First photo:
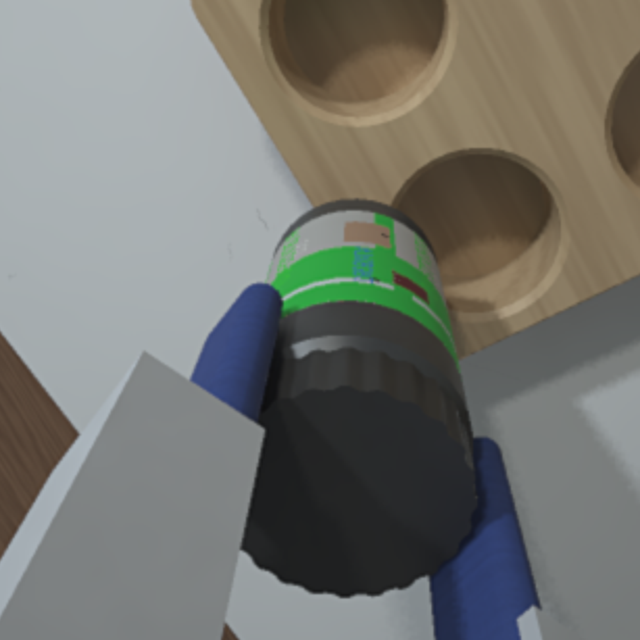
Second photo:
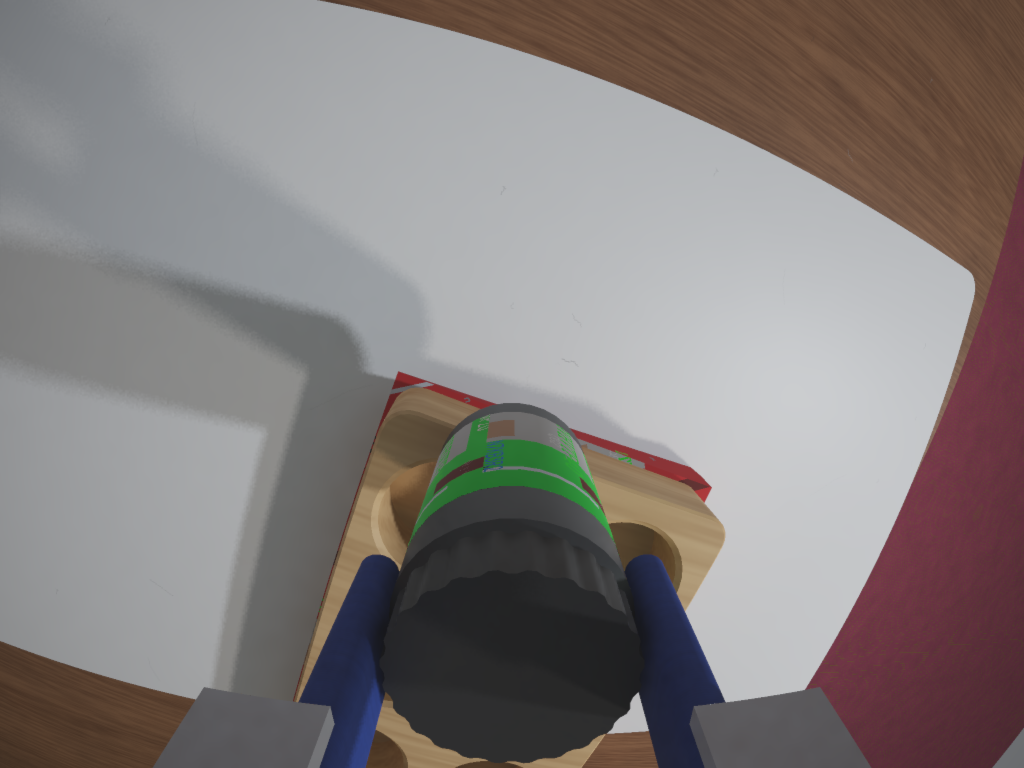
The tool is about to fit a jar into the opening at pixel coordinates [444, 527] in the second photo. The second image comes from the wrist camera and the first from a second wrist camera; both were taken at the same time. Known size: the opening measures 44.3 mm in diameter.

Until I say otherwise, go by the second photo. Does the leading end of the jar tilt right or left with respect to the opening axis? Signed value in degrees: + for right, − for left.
3
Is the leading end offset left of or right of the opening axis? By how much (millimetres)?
20 mm right
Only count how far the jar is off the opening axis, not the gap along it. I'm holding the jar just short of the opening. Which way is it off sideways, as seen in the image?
Right.
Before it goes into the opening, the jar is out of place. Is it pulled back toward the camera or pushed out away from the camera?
Pulled back
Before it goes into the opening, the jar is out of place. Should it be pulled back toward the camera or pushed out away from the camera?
Pushed out
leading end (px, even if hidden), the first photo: (354, 275)
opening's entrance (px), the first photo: (475, 238)
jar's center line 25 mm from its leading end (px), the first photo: (352, 319)
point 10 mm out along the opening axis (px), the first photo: (478, 251)
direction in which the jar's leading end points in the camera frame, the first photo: [0.07, -0.40, 0.91]
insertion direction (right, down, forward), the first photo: [0.11, -0.37, 0.92]
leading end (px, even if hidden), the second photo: (512, 472)
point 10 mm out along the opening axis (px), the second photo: (443, 541)
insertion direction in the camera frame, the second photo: [-0.05, -0.22, 0.97]
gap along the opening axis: 13 mm
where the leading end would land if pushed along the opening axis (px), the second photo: (509, 456)
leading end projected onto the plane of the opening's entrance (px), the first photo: (356, 258)
